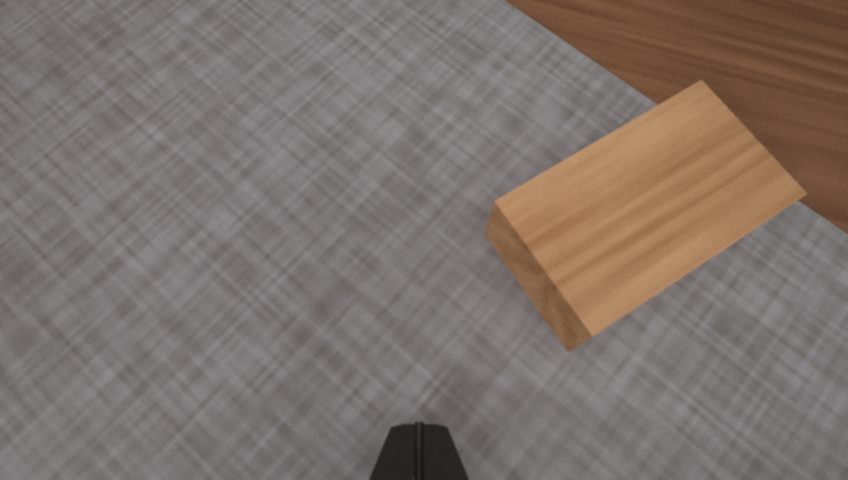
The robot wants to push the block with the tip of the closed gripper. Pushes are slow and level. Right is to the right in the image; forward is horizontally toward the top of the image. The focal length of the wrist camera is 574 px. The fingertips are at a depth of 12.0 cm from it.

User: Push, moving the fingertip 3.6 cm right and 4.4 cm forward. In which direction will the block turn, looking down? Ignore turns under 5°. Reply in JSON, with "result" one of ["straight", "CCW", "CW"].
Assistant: {"result": "CW"}

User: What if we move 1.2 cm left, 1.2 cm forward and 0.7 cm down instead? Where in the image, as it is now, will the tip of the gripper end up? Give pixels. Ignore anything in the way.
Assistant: (366, 379)

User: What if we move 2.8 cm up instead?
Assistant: (419, 430)

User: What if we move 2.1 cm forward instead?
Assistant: (419, 334)
